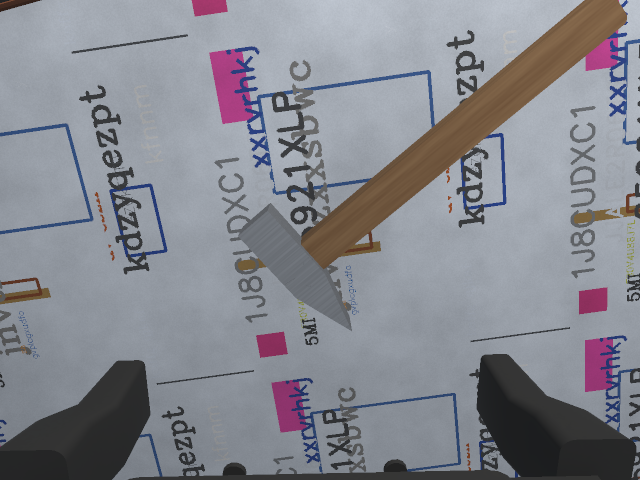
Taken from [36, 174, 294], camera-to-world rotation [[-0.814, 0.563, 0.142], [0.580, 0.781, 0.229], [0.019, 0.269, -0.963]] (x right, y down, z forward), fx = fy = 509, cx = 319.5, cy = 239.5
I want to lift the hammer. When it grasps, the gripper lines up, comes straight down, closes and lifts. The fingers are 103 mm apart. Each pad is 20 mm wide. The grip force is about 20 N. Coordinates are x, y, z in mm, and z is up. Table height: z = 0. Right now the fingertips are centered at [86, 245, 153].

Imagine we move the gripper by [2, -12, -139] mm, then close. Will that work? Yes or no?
Yes

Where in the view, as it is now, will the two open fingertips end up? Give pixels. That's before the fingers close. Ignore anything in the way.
[206, 240] and [387, 238]

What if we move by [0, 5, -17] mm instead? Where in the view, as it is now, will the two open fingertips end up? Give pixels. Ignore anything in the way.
[172, 372] and [470, 367]

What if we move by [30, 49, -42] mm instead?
[201, 454] and [445, 450]

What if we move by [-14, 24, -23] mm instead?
[242, 381] and [526, 376]

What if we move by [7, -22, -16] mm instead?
[102, 327] and [410, 322]

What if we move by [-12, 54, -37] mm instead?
[287, 420] and [542, 415]

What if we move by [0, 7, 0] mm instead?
[162, 405] and [489, 399]

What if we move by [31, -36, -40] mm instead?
[56, 305] and [328, 301]
